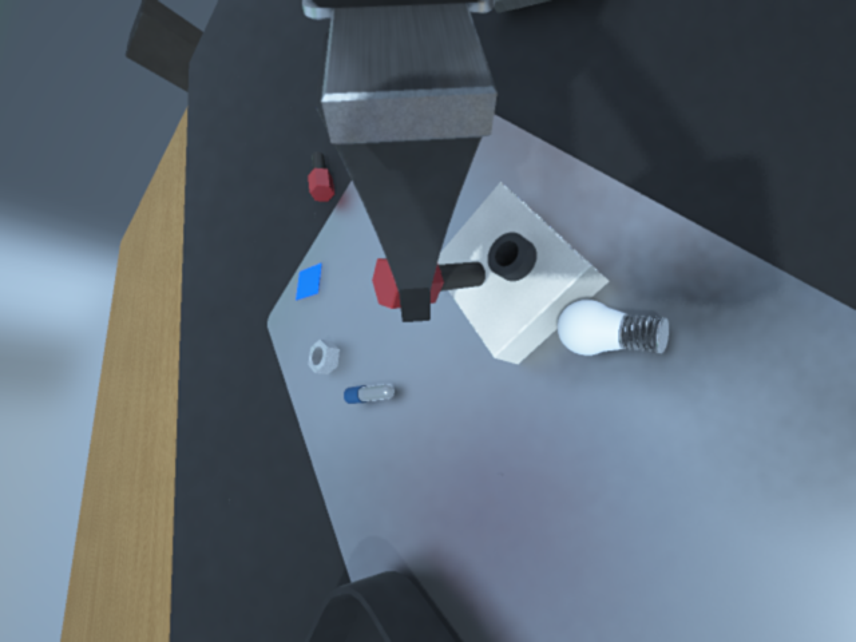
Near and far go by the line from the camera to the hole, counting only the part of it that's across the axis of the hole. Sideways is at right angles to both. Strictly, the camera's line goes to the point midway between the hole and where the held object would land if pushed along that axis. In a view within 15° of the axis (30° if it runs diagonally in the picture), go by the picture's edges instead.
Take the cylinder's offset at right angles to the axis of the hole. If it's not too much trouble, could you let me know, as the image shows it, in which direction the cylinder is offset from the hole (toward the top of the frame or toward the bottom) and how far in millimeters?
Toward the bottom of the frame, 12.4 mm

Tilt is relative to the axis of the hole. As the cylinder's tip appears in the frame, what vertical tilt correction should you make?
Tip tilted down

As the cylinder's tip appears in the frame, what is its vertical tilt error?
Tip tilted up

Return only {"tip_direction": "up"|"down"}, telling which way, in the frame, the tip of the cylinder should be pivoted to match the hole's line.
{"tip_direction": "down"}

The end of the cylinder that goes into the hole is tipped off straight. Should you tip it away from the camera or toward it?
away

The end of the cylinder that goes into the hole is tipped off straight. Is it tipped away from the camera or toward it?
toward

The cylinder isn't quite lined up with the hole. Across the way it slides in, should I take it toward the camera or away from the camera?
toward
